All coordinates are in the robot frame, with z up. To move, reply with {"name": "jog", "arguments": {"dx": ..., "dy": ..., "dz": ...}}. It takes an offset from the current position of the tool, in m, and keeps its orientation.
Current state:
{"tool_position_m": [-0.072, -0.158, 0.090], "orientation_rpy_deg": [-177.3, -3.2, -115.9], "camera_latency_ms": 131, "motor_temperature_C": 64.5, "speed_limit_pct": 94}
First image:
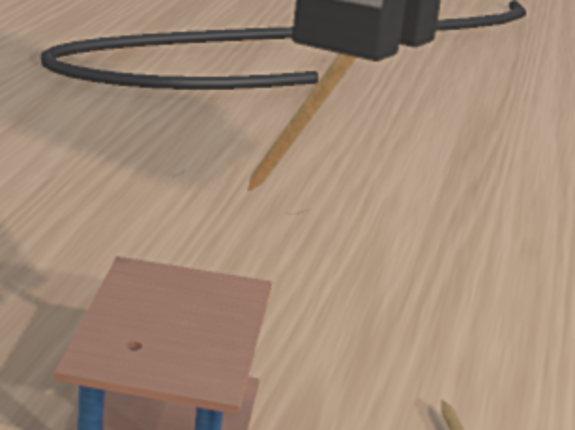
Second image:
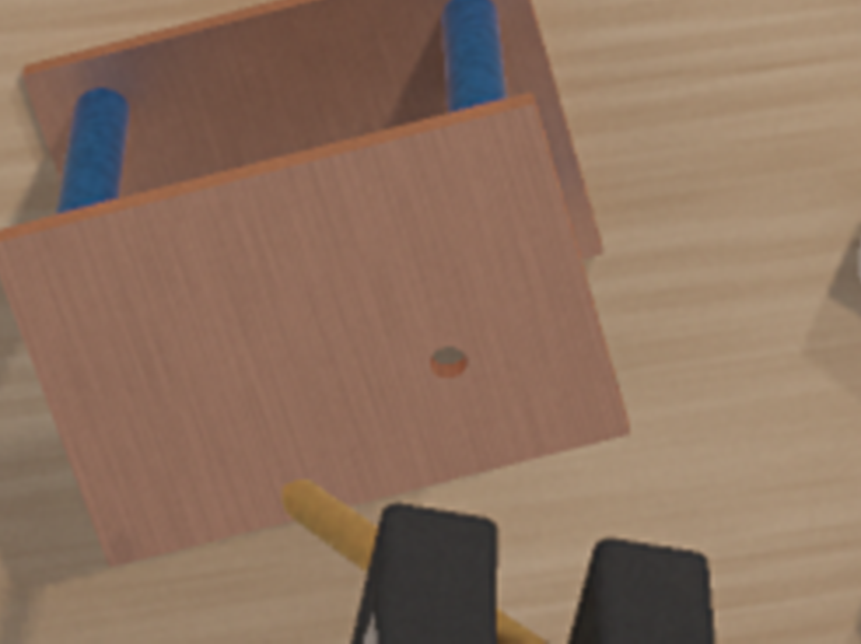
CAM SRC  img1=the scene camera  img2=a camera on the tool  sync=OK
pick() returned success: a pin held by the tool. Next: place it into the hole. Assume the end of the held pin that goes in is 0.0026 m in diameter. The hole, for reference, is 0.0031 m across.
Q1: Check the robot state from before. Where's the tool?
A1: [-0.072, -0.158, 0.090]
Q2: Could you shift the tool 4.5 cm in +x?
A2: {"name": "jog", "arguments": {"dx": 0.045, "dy": 0.000, "dz": 0.000}}
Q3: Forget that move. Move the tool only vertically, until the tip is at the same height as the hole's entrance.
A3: {"name": "jog", "arguments": {"dx": 0.000, "dy": 0.000, "dz": -0.030}}
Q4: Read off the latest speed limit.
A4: 94%
